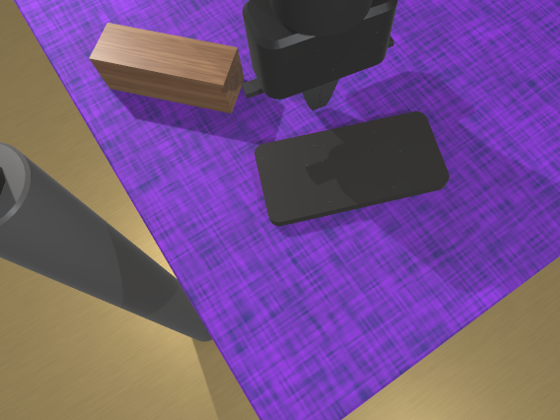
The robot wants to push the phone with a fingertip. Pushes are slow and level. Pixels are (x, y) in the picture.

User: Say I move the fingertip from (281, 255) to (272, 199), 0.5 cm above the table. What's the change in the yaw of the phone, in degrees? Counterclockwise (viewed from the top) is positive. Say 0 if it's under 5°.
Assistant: -13
